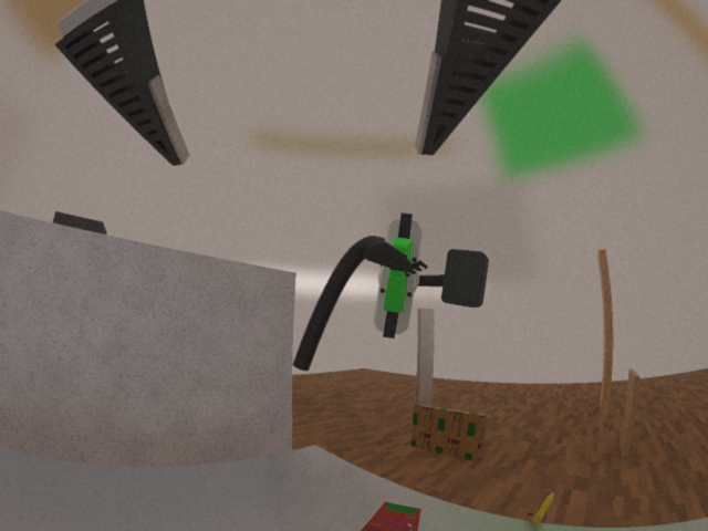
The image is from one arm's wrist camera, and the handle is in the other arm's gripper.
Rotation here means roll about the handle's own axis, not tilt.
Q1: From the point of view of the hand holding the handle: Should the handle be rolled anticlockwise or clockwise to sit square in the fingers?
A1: Anticlockwise
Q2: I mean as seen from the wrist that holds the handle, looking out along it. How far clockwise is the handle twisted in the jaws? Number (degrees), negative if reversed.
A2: 31
